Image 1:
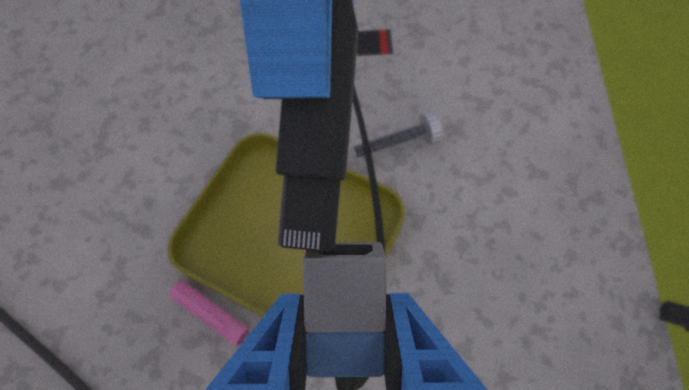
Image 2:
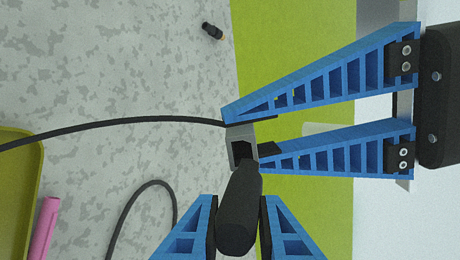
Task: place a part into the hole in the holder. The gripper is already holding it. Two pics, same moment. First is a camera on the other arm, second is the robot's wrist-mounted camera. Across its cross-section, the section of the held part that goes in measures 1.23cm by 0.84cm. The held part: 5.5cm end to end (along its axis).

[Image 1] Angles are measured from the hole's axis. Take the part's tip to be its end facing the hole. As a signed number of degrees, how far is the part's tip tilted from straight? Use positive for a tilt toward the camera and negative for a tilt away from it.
+7°
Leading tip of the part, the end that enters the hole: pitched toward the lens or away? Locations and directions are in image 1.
Toward the lens
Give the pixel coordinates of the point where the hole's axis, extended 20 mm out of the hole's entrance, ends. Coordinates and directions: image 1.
(344, 162)
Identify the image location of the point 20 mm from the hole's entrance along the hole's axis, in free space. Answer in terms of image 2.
(243, 173)
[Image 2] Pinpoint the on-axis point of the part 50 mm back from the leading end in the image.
(235, 230)
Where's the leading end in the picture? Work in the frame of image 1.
(305, 247)
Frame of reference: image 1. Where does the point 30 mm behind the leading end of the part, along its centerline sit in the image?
(316, 113)
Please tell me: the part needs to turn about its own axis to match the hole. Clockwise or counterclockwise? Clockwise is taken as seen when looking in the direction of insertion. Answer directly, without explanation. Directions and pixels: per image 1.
Counterclockwise
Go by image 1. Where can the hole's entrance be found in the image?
(344, 249)
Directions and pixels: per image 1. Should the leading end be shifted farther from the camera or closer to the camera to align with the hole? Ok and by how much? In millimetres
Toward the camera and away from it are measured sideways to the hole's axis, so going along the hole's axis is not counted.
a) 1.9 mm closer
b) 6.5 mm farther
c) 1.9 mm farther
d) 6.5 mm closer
c
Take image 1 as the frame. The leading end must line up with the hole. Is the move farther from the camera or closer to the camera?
Farther
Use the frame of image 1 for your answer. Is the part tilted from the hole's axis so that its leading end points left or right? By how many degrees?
Left, 6°
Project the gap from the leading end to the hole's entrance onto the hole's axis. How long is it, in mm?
1.2 mm
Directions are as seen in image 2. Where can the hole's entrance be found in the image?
(242, 153)
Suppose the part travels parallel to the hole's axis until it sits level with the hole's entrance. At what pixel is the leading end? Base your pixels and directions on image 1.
(305, 252)
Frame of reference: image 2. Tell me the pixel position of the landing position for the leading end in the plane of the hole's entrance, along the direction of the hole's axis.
(249, 169)
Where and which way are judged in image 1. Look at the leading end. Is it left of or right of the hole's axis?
Left
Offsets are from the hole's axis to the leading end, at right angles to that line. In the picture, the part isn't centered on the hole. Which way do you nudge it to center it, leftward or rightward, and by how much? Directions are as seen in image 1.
Rightward, 9.0 mm
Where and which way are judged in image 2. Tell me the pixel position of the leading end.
(250, 170)
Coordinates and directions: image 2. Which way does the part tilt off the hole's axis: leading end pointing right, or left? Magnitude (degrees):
Right, 8°
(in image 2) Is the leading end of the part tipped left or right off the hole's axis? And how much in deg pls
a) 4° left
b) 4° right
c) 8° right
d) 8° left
c
